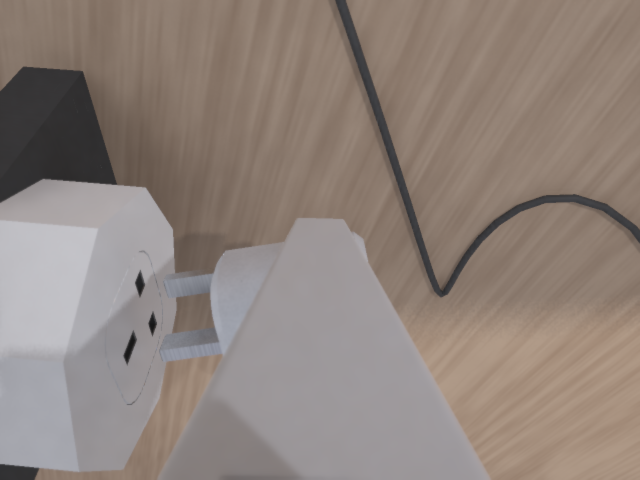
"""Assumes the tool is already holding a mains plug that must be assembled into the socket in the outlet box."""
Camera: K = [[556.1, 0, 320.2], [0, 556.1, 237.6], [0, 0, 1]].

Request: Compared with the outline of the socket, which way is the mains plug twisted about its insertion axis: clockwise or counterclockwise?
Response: It's twisted clockwise.
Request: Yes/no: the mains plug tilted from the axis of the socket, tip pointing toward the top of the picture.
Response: No
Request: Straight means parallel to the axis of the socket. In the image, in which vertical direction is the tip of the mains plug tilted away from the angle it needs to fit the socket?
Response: Down
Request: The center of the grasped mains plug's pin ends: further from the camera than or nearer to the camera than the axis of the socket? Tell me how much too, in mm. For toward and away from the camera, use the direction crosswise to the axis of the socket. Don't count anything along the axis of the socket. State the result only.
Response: 11.1 mm nearer
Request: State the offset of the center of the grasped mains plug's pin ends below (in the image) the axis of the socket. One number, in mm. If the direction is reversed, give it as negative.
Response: 0.8
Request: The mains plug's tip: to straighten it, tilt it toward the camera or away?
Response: Toward, by 3°.
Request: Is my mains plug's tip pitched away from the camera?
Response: Yes.
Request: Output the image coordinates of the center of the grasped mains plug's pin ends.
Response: (168,333)
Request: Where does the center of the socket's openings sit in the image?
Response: (137,327)
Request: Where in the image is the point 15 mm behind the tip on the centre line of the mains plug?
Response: (217,326)
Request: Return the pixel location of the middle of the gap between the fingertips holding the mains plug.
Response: (317,304)
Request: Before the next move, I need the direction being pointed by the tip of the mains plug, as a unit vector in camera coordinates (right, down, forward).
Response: [-0.99, 0.15, 0.05]
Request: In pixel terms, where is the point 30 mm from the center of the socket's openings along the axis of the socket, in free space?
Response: (229,336)
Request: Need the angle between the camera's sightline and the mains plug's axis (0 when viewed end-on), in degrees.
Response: 71
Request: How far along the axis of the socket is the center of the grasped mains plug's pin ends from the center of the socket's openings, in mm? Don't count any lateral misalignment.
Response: 13.6 mm
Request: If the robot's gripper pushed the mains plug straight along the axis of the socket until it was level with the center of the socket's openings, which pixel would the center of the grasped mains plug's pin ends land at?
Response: (124,329)
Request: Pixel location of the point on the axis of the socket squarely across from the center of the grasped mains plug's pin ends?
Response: (179,331)
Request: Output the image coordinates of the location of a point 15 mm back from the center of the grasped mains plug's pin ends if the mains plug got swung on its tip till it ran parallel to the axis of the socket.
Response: (217,337)
